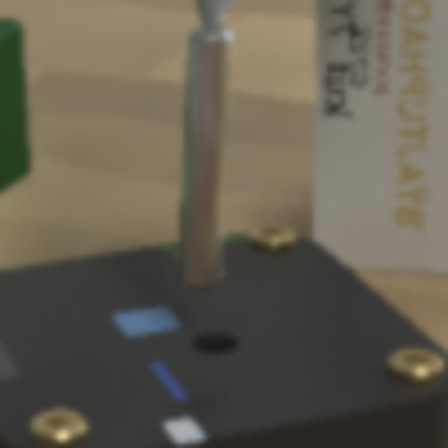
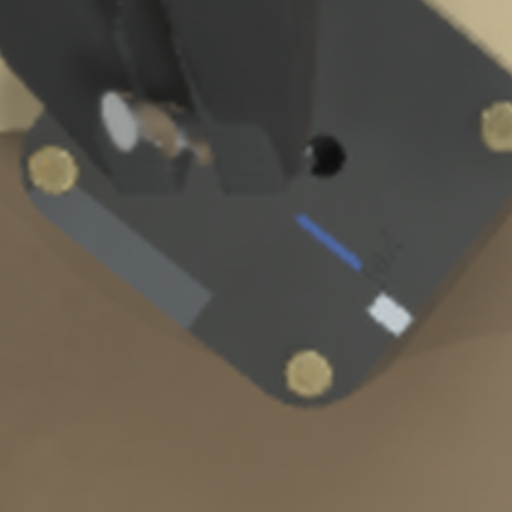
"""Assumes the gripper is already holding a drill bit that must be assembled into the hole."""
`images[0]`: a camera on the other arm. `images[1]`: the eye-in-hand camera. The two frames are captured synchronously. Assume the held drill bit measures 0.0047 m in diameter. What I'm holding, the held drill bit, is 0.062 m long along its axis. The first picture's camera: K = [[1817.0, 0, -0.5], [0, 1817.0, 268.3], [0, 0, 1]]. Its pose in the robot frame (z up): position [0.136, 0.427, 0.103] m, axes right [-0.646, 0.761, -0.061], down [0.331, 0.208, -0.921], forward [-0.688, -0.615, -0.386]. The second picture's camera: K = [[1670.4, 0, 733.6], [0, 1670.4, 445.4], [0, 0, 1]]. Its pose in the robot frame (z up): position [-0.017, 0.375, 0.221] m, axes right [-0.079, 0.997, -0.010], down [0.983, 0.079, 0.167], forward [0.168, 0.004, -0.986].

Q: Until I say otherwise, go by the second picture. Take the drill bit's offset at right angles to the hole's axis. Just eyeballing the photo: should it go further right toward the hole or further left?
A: It should go further right.
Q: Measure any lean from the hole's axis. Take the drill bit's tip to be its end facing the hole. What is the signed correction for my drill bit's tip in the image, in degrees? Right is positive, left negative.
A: 3°
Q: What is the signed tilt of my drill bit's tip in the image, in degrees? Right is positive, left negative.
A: -3°
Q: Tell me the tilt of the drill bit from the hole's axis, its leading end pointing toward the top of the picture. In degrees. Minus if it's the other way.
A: -3
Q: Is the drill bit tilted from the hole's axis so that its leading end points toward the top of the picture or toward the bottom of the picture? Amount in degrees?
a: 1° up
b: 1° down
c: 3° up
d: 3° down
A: d
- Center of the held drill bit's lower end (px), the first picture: (198, 283)
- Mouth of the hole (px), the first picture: (214, 343)
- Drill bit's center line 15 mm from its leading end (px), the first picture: (205, 151)
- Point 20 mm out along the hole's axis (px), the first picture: (212, 171)
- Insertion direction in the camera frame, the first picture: [0.06, 0.92, 0.39]
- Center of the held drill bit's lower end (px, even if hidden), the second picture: (294, 160)
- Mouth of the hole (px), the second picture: (323, 156)
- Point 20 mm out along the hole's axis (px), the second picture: (277, 155)
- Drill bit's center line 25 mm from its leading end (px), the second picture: (239, 147)
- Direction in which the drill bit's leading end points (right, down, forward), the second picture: [-0.04, -0.12, 0.99]
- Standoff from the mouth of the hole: 7.0 mm
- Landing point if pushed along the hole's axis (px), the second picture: (310, 160)
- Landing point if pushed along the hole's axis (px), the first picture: (199, 342)
